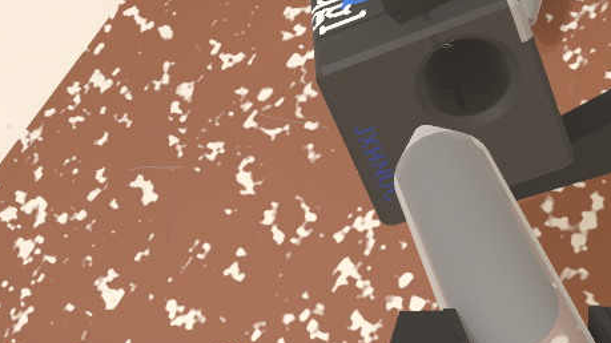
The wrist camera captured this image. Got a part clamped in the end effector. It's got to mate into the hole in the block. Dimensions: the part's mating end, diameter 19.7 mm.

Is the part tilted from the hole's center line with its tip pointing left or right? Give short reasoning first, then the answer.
Tip at (425, 135)
50 mm back along its center line: (486, 266)
If it were straight, that would be at (458, 282)
The difference has a component of 30.5 px right
At about 5.91 px/mm, that's 30.5 / 5.91 = 5.2 mm
Its tail end leans asin(5.2 / 50) = 6° that way, so its tip points left
Final answer: Left

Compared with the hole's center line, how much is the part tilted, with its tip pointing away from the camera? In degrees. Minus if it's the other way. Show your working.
If it were straight, the part would be seen about 31° from end-on
It's seen about 30° from end-on
Its tail end leans 31 - 30 = 1° toward the camera, so its tip points away from the camera
Final answer: +1

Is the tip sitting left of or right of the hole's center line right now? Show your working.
Tip at (425, 135), hole at (467, 81)
Gap along the axis ≈ 27.7 mm
Pushed straight in, it lands at (411, 74)
Its miss has a component of 52.8 px left
Scale that way ≈ 4.4 px/mm
Offset = 52.8 / 4.4 = 12.0 mm
Final answer: Left

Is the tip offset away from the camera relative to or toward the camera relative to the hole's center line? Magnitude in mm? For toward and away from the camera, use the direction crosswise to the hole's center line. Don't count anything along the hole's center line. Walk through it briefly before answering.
Tip at (425, 135), hole at (467, 81)
Gap along the axis ≈ 27.7 mm
Pushed straight in, it lands at (411, 74)
Its miss has a component of 22.3 px toward the camera
Scale that way ≈ 3.82 px/mm
Offset = 22.3 / 3.82 = 5.8 mm
Final answer: Toward, 5.8 mm
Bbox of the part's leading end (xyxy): [413, 124, 436, 145]
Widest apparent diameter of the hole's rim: 91 px
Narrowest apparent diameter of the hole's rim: 77 px
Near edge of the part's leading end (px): (422, 125)
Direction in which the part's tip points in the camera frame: [-0.09, -0.44, 0.89]
